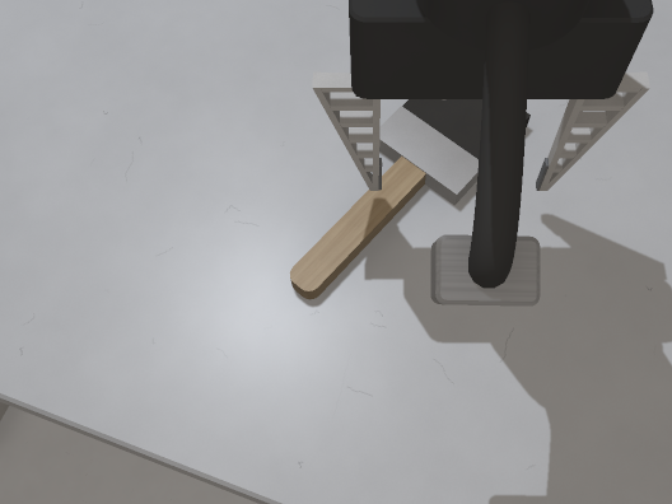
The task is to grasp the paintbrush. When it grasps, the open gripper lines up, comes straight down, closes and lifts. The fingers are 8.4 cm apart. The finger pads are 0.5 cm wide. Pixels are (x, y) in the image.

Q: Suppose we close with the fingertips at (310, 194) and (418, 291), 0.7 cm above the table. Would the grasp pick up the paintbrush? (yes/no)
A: yes
